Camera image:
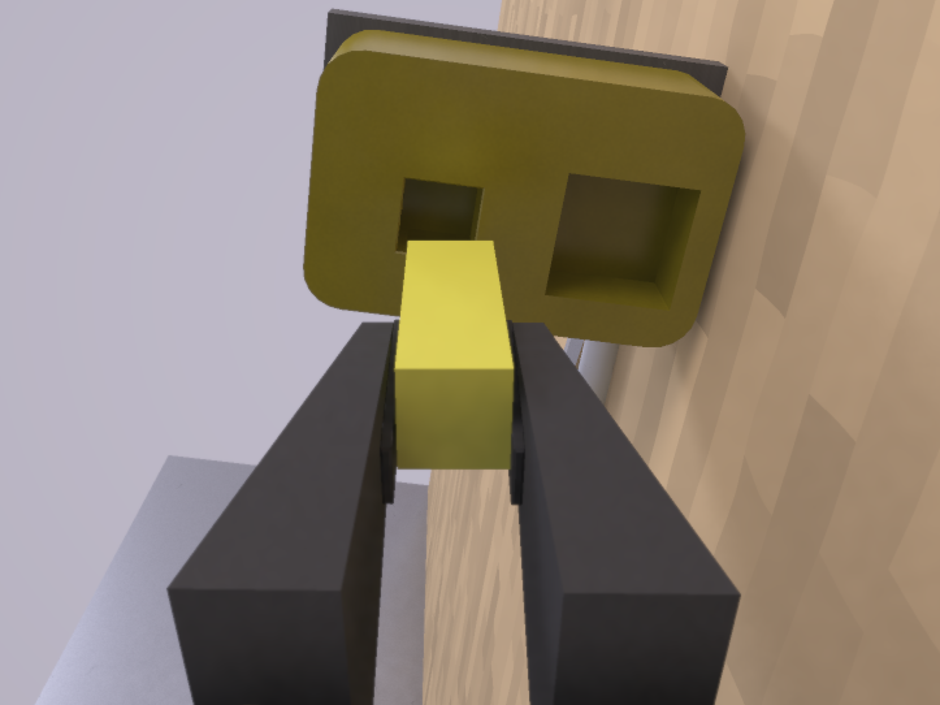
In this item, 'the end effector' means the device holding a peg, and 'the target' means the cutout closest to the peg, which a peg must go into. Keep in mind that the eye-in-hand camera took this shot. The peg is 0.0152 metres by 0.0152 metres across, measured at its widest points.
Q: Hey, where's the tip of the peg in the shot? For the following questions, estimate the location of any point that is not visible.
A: [450, 279]
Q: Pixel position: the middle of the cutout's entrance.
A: [439, 220]
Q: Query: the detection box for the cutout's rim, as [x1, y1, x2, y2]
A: [396, 178, 483, 261]
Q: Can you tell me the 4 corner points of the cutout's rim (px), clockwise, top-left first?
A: [405, 178], [483, 188], [471, 261], [396, 251]
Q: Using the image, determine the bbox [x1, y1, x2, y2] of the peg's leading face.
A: [408, 240, 492, 317]
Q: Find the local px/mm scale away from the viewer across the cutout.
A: 4.7
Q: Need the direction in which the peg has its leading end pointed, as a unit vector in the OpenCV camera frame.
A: [0.01, -0.38, 0.92]
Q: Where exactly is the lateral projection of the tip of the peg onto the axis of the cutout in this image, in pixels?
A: [437, 259]
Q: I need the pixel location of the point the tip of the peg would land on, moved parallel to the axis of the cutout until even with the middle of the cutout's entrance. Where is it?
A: [450, 239]
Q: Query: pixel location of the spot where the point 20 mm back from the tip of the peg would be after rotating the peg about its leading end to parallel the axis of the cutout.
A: [450, 328]
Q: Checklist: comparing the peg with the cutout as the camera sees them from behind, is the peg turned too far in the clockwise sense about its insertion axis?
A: No
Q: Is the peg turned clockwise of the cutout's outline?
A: No.
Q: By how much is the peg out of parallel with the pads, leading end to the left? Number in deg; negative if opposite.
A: 1
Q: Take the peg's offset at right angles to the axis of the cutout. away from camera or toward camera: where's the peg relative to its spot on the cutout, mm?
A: away from camera, 4 mm
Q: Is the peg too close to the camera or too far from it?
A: Too far
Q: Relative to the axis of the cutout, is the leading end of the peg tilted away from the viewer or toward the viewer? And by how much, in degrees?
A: 1 degree away
